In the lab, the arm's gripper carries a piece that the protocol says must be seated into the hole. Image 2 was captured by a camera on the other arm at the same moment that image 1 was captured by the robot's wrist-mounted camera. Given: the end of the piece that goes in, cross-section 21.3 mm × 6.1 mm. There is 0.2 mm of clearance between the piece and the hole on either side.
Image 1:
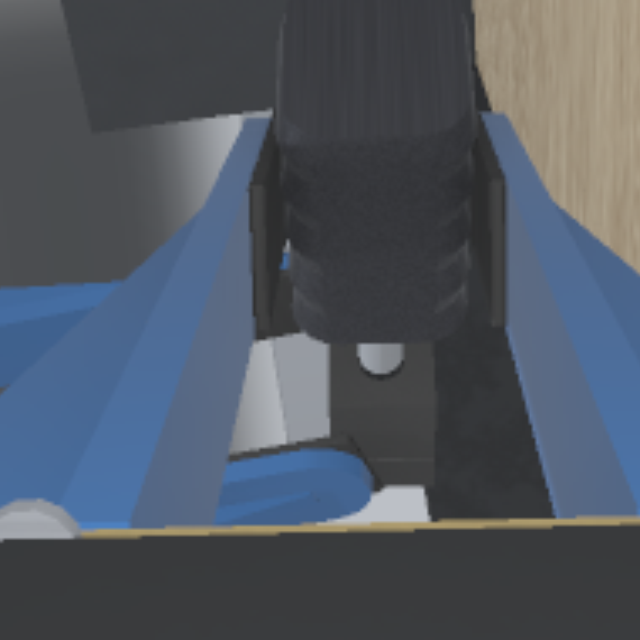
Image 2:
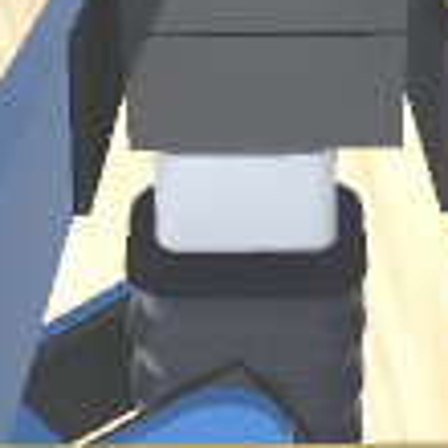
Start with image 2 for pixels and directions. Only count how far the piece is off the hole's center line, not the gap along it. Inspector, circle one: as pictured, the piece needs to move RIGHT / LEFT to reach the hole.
Right
